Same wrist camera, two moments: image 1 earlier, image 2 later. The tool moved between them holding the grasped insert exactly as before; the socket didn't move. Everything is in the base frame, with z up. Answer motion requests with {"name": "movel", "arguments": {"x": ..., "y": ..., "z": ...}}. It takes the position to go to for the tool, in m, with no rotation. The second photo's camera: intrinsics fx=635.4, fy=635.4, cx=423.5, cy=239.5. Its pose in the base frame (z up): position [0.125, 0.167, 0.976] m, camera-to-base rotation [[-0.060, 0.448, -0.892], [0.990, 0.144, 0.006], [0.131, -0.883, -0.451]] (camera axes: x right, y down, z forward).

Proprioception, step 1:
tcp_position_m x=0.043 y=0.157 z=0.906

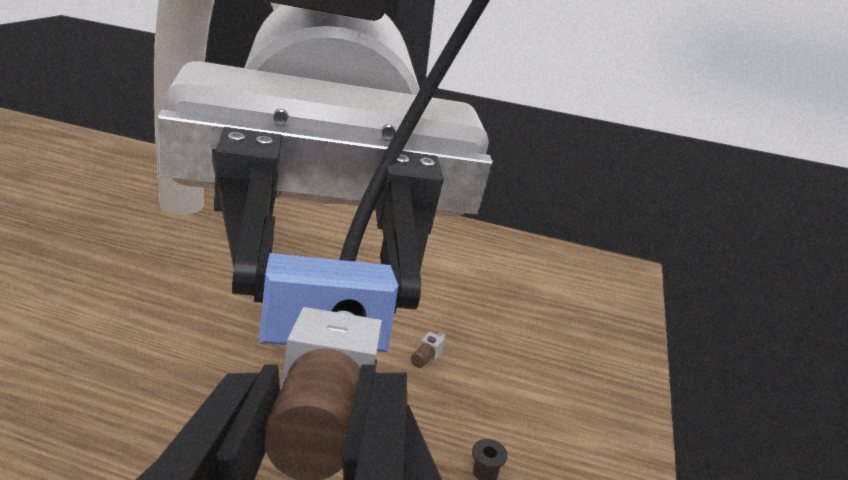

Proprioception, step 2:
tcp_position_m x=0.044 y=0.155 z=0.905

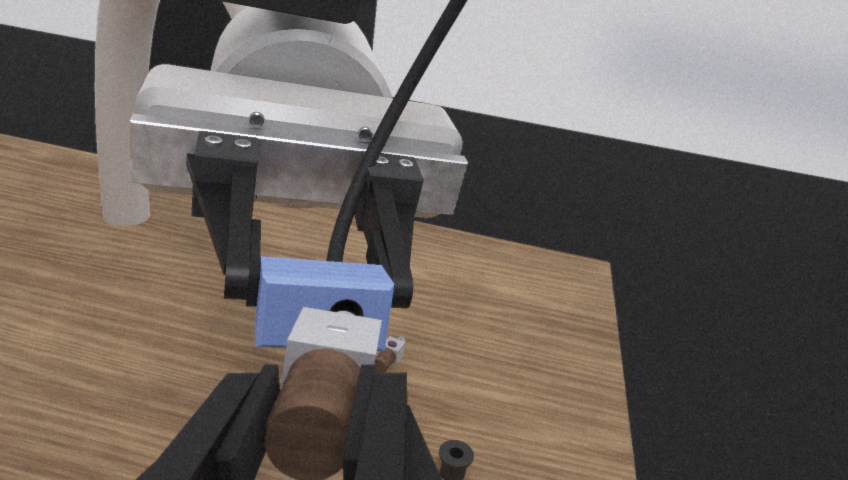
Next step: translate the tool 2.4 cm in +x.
{"name": "movel", "arguments": {"x": 0.068, "y": 0.155, "z": 0.905}}
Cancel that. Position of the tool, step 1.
x=0.043 y=0.157 z=0.906
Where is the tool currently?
x=0.044 y=0.155 z=0.905
